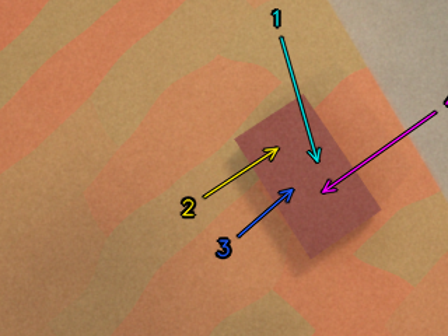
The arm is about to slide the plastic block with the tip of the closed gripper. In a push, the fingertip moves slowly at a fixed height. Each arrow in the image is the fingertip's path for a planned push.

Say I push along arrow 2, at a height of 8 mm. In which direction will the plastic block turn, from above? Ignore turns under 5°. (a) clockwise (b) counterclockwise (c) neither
a
